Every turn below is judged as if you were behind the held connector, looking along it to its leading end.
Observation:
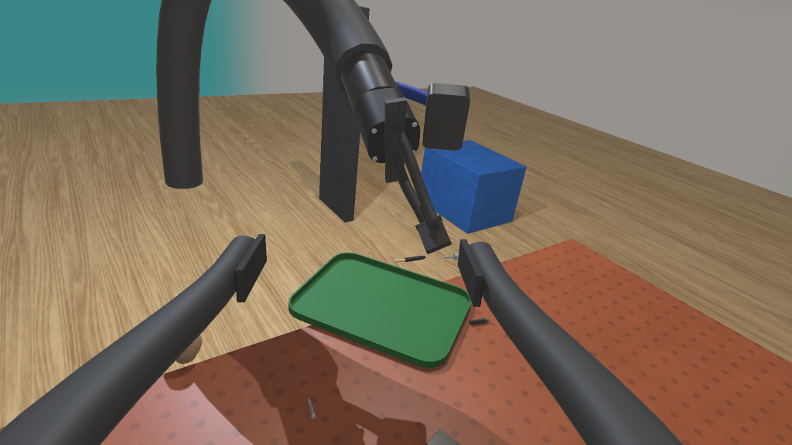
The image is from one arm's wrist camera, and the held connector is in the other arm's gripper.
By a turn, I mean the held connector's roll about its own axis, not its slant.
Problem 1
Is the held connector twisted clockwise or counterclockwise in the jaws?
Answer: Clockwise
